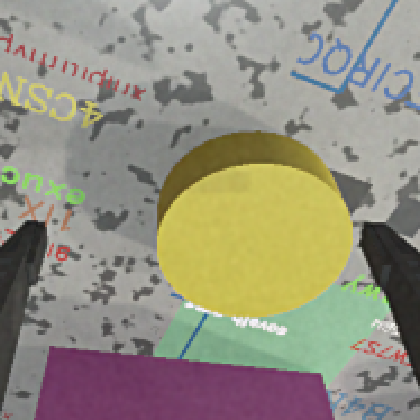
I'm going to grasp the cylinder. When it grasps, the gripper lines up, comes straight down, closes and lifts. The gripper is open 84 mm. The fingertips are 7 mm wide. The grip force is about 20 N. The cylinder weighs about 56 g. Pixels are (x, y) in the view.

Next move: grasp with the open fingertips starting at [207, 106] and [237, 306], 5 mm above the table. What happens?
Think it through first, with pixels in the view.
Way in: clear.
The fingers overlap it by 16 mm from their tips.
Width at the pads: 60 mm
Once gripped, the pads press on it about 10° from head-on.
Weight: about 56 g
Center of mass: [250, 227], 8 mm horizontally from the middle of where it's gripped
The pads can hold that.
Answer: It's held firmly, and lifts cleanly.
